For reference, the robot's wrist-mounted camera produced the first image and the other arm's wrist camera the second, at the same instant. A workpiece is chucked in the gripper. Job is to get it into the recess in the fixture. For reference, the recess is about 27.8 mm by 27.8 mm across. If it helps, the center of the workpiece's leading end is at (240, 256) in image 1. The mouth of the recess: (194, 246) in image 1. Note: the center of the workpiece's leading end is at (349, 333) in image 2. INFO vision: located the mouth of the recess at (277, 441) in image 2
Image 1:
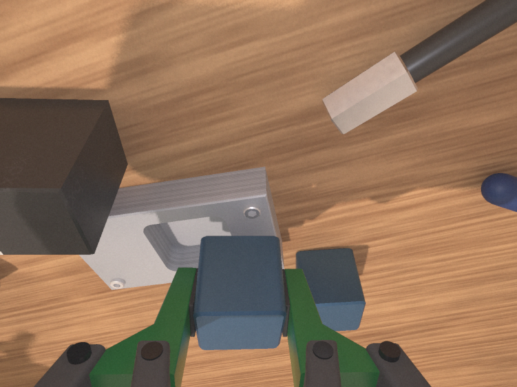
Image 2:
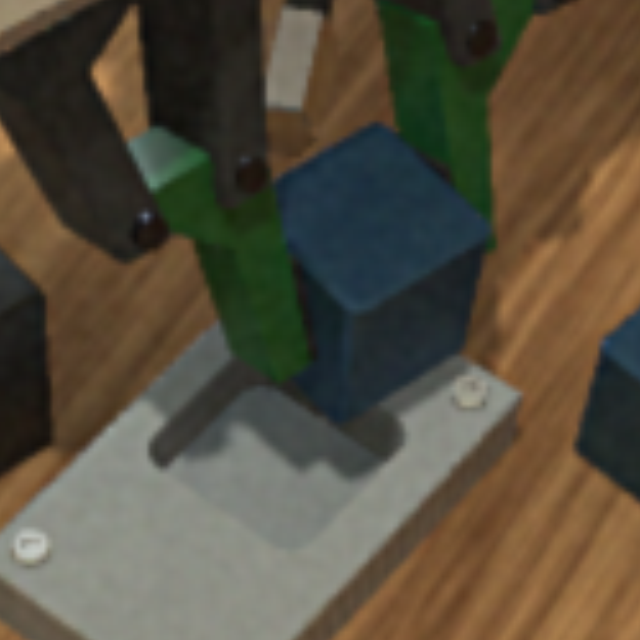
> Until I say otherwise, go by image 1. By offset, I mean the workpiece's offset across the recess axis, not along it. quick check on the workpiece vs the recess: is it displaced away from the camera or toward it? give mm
toward the camera, 6 mm
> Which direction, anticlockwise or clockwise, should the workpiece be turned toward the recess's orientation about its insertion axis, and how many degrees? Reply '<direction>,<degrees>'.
anticlockwise,13.2
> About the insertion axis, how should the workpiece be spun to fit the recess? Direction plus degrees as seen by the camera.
CCW 13.2°
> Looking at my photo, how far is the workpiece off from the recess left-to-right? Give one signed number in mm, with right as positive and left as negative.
+16 mm
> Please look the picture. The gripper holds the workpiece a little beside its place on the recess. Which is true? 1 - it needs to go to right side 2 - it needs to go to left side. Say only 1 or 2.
2
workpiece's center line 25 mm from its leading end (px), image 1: (239, 332)
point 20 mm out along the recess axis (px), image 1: (186, 299)
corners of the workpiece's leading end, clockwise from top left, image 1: (203, 235), (277, 235), (271, 274), (207, 275)
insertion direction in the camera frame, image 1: [-0.03, -0.71, 0.71]
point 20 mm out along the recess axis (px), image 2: (284, 353)
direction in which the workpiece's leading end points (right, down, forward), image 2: [-0.03, 0.45, 0.89]
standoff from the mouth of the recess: 7 mm
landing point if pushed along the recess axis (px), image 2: (345, 365)
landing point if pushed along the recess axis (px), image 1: (240, 238)
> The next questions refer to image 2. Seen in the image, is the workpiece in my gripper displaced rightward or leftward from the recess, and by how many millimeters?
Rightward, 8 mm
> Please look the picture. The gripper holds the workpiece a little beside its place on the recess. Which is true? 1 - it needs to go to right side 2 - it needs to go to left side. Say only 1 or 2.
2
